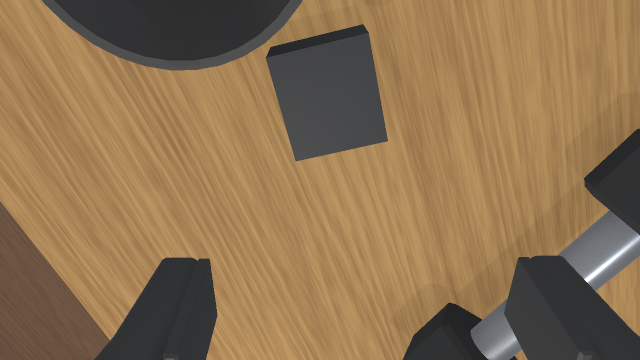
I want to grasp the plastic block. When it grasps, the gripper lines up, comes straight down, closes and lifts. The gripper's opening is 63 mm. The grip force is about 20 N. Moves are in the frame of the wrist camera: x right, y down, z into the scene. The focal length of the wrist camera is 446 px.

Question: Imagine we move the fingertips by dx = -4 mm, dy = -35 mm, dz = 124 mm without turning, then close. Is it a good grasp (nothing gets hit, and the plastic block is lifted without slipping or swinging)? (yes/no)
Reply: no
